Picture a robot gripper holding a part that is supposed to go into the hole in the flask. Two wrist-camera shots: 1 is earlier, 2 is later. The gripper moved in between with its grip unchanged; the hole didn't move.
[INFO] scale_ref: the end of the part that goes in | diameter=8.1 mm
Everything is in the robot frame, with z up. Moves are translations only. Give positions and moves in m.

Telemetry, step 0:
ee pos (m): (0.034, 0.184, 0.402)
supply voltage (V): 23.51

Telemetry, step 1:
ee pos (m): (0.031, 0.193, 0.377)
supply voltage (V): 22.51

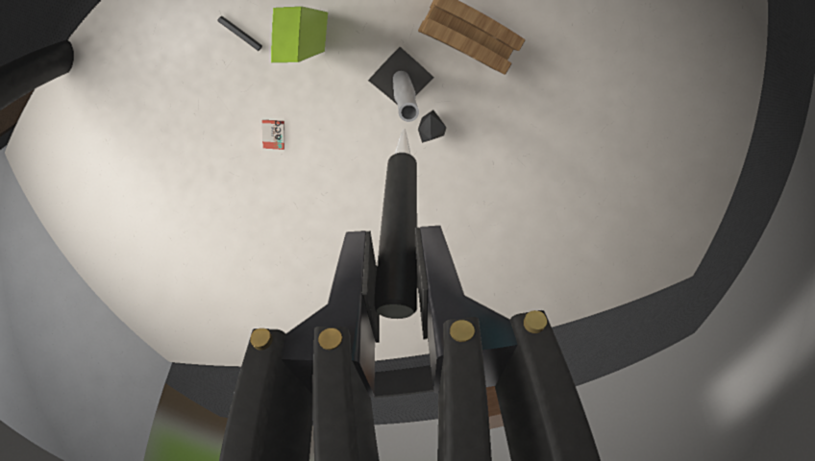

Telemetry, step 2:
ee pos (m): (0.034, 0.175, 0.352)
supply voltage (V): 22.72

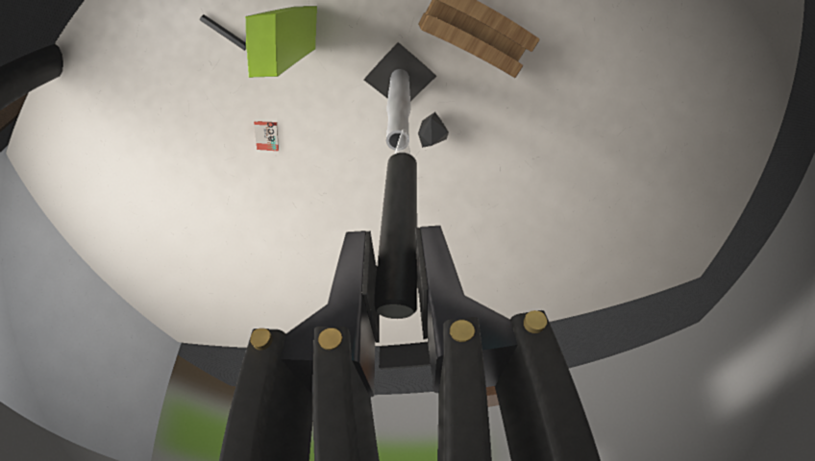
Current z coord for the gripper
0.352

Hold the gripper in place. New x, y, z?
(0.034, 0.175, 0.352)

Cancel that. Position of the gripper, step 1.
(0.031, 0.193, 0.377)

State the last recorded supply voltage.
22.72 V
